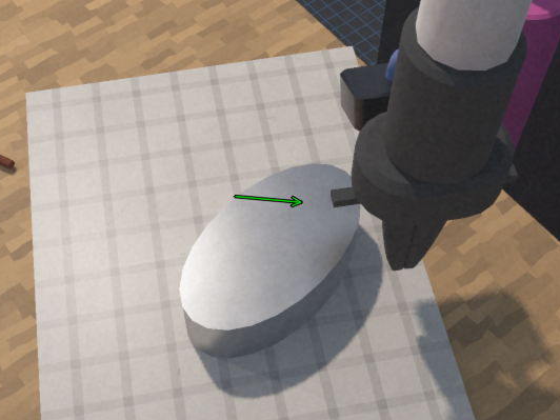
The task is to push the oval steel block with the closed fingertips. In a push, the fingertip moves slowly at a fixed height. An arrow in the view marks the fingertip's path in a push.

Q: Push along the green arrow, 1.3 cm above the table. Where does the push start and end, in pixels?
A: From (235, 196) to (300, 202)

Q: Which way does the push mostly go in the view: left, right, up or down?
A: right

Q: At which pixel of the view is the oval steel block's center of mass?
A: (272, 258)

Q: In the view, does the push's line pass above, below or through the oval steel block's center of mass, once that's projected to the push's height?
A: Above it

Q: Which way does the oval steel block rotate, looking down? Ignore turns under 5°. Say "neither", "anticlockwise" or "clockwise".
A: clockwise
